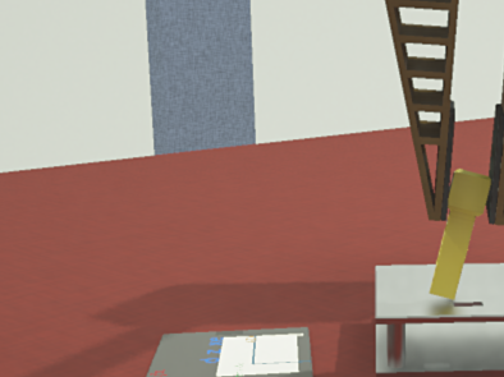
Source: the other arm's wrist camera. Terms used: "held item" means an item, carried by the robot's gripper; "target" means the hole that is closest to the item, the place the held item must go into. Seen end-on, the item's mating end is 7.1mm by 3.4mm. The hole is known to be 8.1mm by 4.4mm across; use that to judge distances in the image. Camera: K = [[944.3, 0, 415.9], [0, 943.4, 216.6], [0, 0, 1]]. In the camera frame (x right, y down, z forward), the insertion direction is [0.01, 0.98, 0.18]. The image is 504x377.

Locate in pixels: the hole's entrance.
[468, 304]
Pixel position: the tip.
[441, 296]
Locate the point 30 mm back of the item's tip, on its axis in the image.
[468, 189]
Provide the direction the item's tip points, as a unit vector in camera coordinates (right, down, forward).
[-0.24, 0.97, 0.03]
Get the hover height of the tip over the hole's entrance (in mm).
1.3 mm
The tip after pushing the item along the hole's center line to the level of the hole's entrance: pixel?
[441, 300]
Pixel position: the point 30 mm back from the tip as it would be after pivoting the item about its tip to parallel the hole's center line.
[441, 187]
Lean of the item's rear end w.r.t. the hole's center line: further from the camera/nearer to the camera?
further
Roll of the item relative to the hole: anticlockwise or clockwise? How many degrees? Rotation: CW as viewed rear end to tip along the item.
clockwise, 3 deg
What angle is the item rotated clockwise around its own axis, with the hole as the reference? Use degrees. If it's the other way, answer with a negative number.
3
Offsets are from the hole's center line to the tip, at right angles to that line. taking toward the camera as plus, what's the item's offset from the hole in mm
-3.3 mm
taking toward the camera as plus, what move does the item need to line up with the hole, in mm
+3.3 mm
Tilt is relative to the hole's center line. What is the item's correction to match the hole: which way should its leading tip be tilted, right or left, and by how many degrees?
Right, 14 degrees
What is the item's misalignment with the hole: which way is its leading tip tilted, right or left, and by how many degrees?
Left, 14 degrees
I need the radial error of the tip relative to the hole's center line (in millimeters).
7.9 mm
